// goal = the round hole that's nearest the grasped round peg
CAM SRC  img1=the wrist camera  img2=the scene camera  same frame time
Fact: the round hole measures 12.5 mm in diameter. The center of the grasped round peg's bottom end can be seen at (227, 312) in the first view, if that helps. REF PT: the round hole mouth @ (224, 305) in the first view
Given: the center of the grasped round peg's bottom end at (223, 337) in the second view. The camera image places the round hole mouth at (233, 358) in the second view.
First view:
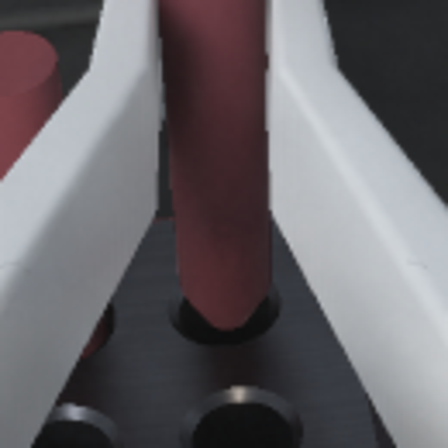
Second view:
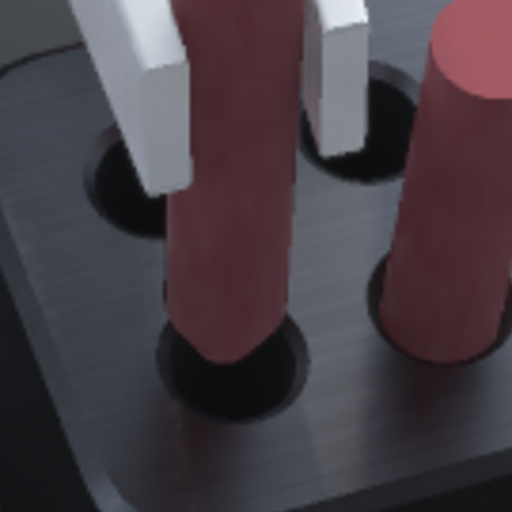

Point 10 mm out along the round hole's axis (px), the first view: (218, 254)
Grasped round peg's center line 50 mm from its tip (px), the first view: (213, 27)
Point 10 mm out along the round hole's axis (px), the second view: (240, 305)
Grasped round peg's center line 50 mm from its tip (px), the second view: (237, 38)
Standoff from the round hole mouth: 0.9 mm
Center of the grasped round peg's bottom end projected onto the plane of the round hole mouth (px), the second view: (223, 341)
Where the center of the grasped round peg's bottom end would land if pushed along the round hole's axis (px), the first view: (227, 316)

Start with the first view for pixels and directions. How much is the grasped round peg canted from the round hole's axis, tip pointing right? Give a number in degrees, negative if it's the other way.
-2

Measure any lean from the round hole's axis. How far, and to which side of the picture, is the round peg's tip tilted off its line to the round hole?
2° to the left

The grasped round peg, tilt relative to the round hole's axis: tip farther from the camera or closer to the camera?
Farther

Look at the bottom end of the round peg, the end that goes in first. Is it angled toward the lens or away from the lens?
away

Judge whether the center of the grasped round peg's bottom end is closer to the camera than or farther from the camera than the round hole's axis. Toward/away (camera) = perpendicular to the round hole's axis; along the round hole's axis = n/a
Closer

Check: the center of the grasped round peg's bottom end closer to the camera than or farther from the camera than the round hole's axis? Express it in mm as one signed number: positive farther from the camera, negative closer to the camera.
-2.0

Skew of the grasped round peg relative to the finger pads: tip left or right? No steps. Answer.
Right

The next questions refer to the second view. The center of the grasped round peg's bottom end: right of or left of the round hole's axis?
Left

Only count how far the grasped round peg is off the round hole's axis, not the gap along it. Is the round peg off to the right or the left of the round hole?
It's off to the left.
